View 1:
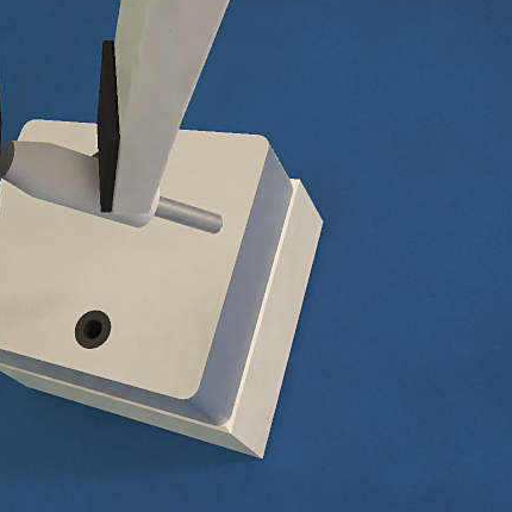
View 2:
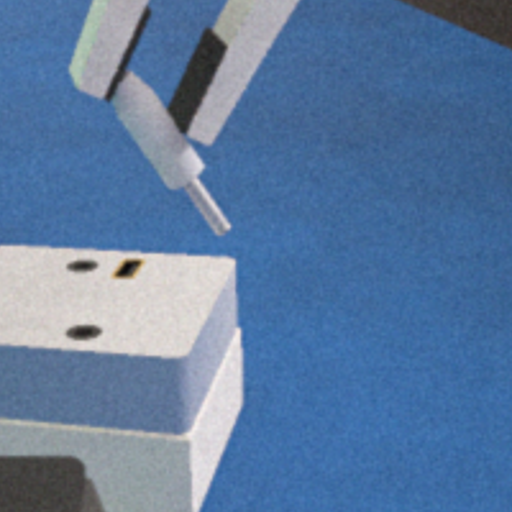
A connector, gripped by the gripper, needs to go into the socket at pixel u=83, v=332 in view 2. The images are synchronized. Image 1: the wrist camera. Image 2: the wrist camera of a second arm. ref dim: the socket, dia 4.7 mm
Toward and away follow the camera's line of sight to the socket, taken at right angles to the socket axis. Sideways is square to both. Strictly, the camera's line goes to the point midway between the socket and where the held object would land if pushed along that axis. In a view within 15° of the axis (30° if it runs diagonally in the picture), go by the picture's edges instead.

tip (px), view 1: x=217, y=224
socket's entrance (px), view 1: x=92, y=329
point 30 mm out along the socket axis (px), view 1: x=27, y=278
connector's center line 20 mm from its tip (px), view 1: x=134, y=198
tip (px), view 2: x=224, y=231
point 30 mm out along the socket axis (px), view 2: x=75, y=218
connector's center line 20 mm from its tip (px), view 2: x=181, y=169
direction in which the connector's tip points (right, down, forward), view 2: [0.55, 0.71, 0.44]
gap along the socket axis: 20 mm
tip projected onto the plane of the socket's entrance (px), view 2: x=225, y=305
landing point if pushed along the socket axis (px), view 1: x=249, y=265
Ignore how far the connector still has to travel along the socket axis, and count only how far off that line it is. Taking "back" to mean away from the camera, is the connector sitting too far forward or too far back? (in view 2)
too far back
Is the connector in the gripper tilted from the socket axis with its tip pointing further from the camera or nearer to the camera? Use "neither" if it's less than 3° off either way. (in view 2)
further
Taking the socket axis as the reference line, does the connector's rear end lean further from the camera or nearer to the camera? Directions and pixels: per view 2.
nearer
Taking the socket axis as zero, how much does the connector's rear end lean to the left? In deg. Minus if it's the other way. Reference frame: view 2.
31
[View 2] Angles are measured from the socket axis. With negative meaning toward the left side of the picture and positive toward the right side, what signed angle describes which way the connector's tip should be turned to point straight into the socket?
-31°
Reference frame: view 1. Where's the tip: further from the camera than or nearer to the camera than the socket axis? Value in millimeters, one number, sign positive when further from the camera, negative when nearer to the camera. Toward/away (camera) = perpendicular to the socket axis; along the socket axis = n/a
-17
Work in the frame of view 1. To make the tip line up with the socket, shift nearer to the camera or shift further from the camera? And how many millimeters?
17 mm further
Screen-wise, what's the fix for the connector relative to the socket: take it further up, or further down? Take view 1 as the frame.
Take it further down on the screen.
